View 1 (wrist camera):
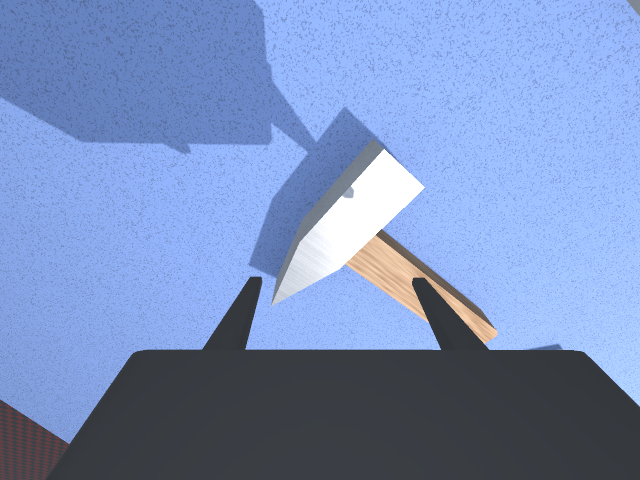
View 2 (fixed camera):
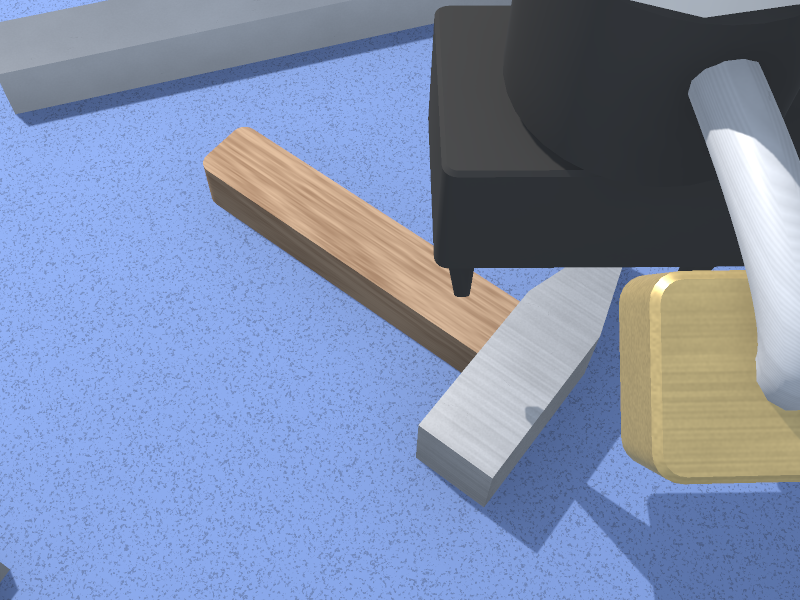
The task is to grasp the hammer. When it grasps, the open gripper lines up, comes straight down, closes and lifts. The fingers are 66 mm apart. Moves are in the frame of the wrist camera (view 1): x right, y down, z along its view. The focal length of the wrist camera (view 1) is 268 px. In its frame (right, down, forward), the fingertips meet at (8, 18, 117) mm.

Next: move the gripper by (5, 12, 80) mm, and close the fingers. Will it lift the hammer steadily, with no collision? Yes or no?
No
